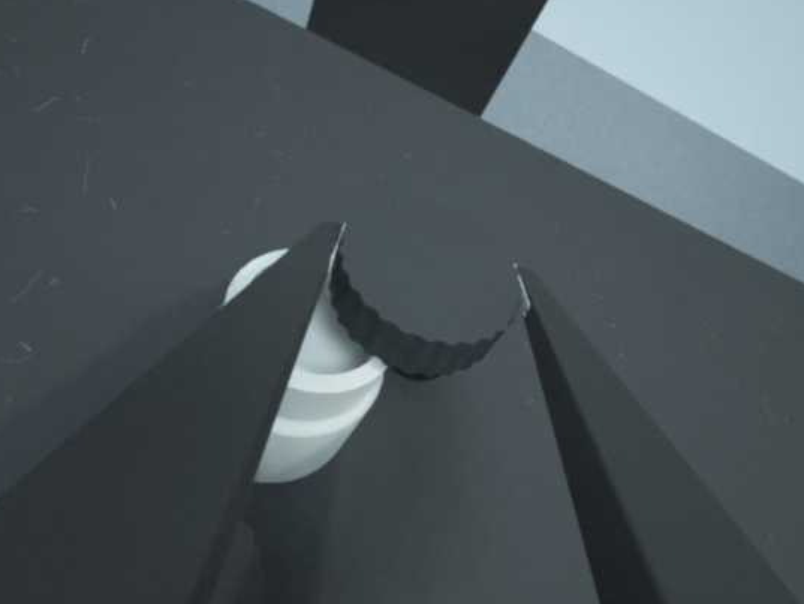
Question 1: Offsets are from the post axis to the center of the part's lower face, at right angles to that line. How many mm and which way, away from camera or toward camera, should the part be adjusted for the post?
20.7 mm toward the camera.

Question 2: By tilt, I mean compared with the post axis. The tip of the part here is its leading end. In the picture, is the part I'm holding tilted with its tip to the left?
No

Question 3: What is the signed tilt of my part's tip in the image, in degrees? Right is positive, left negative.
5°

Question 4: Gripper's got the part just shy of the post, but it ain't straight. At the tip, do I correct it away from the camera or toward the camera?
Toward

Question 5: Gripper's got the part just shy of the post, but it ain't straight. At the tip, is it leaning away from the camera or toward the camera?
Away

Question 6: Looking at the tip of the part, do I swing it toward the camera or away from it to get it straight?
Toward

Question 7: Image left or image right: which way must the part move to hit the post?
Image left
